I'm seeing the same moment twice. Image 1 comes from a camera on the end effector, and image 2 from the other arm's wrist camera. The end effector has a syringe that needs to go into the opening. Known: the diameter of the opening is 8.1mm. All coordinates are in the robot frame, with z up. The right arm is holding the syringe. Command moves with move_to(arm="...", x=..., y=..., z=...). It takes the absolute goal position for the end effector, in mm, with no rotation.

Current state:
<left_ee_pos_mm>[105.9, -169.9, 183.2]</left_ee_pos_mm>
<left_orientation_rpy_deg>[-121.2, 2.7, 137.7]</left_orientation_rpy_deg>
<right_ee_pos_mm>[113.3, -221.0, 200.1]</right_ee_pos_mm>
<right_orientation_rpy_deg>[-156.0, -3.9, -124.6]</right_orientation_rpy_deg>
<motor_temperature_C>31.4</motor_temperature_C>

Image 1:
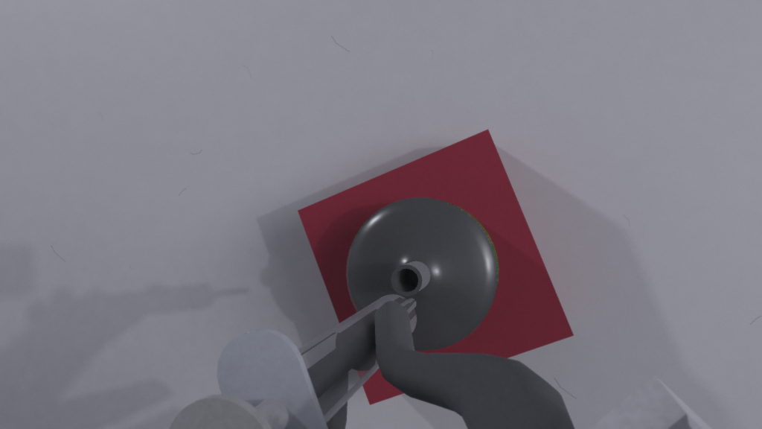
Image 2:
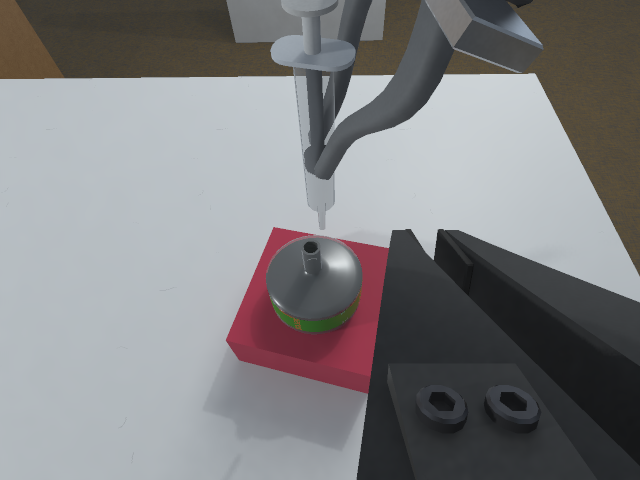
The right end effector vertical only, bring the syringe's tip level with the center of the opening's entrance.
move_to(arm="right", x=113.3, y=-221.0, z=183.2)
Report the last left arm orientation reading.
[-121.2, 2.7, 137.7]
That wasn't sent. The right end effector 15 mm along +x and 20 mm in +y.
move_to(arm="right", x=128.3, y=-201.0, z=200.1)
